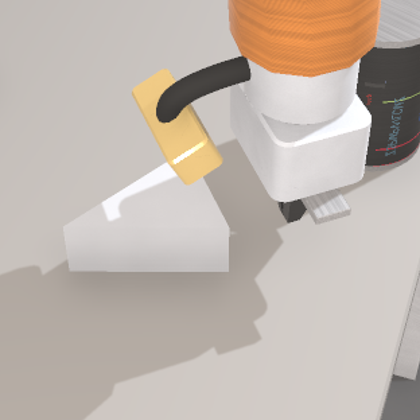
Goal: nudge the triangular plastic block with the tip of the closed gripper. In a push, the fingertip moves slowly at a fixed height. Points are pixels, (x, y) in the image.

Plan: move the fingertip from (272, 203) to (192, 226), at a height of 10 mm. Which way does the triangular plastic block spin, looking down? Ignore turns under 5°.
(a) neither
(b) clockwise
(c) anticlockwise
a
